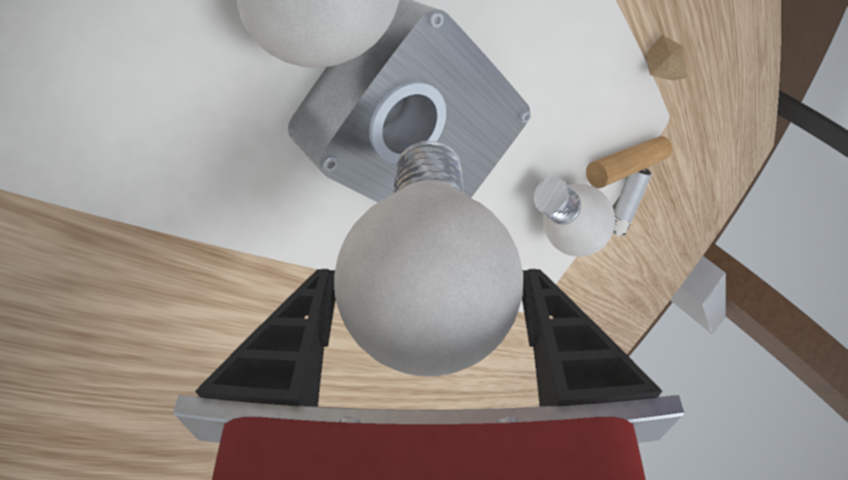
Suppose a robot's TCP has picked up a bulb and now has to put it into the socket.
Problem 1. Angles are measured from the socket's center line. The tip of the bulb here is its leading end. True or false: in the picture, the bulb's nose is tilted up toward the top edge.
True

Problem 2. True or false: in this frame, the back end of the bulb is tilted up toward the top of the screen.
False

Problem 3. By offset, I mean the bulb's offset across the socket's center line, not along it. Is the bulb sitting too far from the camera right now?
Yes

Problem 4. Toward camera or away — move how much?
4 mm toward the camera.

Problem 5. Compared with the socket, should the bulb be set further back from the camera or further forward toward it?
Further forward

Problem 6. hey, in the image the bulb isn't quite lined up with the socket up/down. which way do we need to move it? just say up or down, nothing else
up

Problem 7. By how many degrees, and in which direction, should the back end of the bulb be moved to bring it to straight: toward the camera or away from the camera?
24°, away from the camera

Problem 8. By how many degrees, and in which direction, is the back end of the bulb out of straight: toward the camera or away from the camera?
24°, toward the camera

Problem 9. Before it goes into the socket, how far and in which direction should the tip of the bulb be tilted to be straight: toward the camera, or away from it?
24° toward the camera
